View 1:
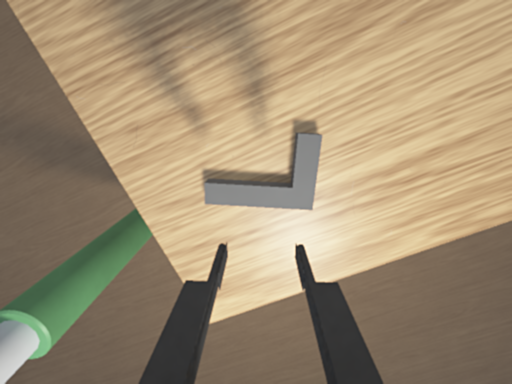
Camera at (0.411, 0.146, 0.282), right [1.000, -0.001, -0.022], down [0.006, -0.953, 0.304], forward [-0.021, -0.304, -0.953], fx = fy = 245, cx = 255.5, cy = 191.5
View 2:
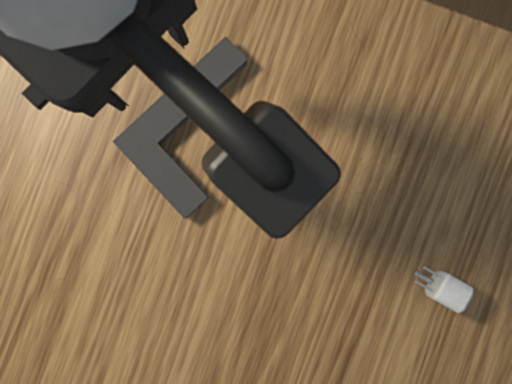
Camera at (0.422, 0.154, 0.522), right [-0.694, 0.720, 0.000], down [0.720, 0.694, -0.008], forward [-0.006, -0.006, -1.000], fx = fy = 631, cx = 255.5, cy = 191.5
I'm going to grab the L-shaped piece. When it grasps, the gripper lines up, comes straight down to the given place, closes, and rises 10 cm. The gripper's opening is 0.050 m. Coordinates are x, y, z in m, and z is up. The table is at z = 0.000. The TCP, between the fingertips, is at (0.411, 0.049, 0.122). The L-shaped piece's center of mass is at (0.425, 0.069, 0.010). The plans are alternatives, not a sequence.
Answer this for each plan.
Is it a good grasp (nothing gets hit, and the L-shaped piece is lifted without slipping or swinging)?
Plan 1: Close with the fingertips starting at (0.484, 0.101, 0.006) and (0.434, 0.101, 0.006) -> Yes.
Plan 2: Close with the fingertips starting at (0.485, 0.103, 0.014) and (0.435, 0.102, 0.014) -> Yes.
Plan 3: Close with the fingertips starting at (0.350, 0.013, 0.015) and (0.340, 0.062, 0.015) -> No.
